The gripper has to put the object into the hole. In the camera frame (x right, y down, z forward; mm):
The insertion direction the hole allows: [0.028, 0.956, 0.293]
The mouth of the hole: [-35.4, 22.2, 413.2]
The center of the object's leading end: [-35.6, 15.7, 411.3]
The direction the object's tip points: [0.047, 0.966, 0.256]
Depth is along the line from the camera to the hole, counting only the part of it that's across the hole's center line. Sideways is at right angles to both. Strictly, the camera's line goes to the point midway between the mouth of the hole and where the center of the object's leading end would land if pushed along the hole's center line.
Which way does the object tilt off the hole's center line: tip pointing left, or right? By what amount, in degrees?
Right, 1°
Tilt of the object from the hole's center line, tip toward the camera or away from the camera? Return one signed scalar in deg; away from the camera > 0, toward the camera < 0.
-2
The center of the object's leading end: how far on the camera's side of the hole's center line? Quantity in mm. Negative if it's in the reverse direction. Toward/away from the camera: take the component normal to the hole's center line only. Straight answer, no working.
0.0
